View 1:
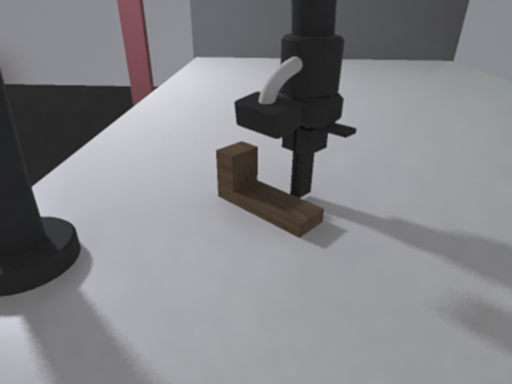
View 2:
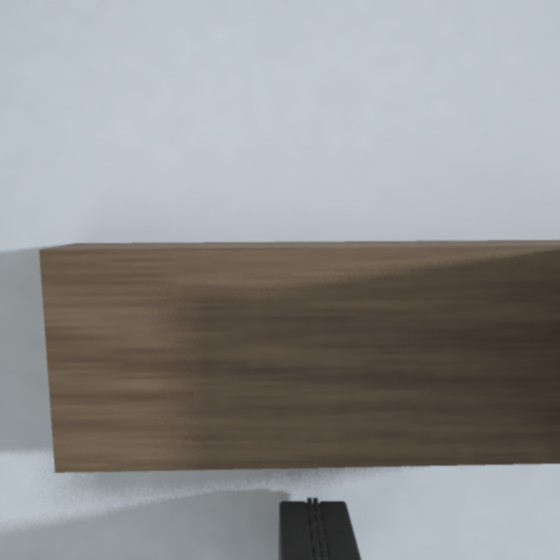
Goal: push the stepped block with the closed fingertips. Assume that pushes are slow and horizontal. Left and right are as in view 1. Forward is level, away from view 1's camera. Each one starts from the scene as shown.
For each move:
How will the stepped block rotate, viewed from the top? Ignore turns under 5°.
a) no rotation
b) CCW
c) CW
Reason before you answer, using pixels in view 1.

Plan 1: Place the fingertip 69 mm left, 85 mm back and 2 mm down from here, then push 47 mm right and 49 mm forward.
Center of mass: (256, 188)
Path: (239, 237) to (283, 211)
Looking along the push, its line passes 39 mm right of the center of mass.
Pushing on the right turns it counterclockwise.
Answer: b

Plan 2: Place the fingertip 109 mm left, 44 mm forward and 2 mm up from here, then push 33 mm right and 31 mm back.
Center of mass: (256, 188)
Path: (212, 175) to (236, 187)
Looking along the push, its line passes 1 mm left of the center of mass.
That leaves almost no lever to turn it.
Answer: a

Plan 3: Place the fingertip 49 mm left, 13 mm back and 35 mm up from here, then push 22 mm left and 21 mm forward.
Center of mass: (256, 188)
Path: (259, 171) to (240, 163)
Looking along the push, its line passes 1 mm right of the center of mass.
That leaves almost no lever to turn it.
Answer: a
